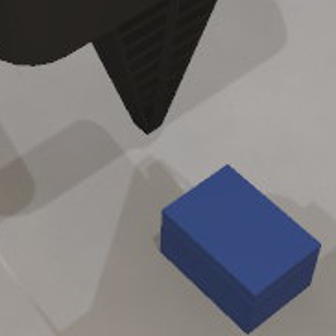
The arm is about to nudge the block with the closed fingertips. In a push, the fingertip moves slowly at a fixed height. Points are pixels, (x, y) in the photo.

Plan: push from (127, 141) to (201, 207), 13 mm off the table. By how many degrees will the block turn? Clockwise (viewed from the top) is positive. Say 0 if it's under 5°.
0
